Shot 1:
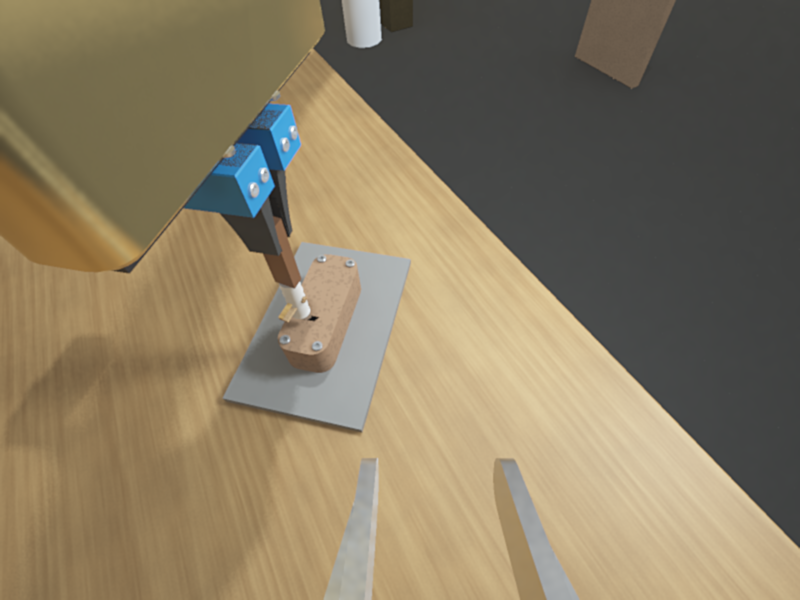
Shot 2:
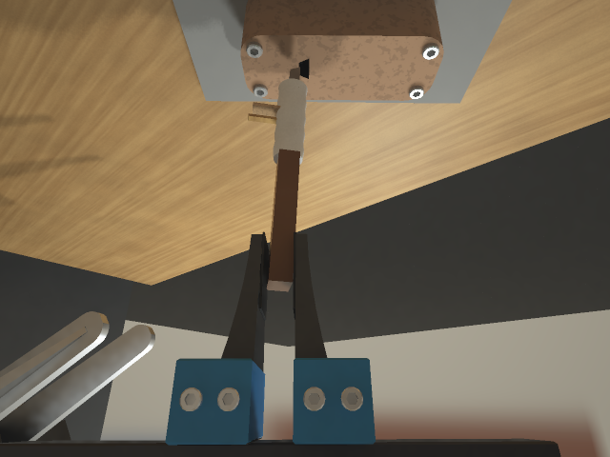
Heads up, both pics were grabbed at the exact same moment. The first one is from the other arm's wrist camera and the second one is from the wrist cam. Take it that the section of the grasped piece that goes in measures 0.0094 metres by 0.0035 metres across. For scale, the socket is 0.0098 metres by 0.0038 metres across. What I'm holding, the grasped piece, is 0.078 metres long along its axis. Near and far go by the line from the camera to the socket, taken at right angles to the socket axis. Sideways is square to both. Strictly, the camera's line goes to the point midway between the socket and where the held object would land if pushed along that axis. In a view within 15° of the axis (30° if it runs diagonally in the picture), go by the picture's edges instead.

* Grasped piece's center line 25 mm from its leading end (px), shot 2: [289, 132]
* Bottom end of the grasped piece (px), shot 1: [302, 317]

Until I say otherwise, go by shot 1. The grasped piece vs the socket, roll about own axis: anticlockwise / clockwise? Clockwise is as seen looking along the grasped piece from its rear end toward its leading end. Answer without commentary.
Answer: Clockwise

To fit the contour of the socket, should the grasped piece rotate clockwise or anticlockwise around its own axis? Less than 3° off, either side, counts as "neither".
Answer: Anticlockwise
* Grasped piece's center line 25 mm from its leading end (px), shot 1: [293, 292]
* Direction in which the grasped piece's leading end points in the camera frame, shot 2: [0.04, -0.92, 0.38]
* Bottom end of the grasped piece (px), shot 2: [293, 75]
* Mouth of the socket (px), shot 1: [310, 318]
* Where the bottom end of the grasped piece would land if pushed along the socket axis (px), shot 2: [294, 63]
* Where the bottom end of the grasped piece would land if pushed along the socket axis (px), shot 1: [305, 322]

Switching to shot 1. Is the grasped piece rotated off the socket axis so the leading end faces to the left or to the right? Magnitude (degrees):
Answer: 1° left
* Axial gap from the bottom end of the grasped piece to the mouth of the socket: 6 mm

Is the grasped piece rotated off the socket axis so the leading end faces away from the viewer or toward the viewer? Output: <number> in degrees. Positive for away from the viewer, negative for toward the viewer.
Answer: 3
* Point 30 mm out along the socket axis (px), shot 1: [299, 287]
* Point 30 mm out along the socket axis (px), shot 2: [302, 133]
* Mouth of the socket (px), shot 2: [304, 69]

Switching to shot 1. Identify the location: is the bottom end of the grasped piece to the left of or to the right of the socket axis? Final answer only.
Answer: Left

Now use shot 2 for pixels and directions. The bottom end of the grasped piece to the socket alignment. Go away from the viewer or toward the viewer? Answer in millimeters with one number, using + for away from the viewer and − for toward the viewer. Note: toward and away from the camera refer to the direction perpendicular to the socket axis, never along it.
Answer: 2

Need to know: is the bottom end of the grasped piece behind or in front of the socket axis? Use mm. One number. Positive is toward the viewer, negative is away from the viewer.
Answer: 2

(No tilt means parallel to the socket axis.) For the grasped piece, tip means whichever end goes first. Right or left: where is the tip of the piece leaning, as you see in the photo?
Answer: right

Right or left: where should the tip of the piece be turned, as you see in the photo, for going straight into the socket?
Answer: left
